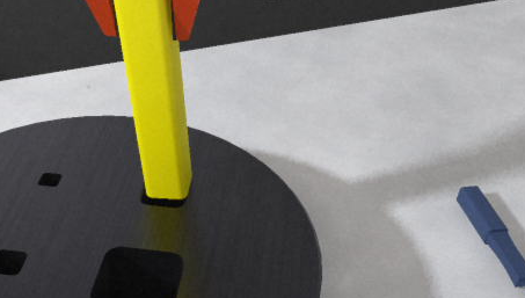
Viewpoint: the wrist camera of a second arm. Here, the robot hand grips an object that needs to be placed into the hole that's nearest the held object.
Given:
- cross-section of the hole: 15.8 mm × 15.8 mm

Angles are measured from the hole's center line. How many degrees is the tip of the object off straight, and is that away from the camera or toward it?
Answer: 4°, away from the camera

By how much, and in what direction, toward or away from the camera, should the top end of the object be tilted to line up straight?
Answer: 4° away from the camera

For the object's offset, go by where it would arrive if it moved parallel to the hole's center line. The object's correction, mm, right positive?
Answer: -1.7 mm

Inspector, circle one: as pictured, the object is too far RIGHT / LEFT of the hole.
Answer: Right

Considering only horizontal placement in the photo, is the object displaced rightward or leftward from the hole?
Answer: It's displaced rightward.

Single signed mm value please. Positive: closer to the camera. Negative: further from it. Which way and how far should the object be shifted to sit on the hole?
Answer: 2.9

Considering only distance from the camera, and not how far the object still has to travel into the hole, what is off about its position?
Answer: It is too far from the camera

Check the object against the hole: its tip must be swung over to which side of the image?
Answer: Left
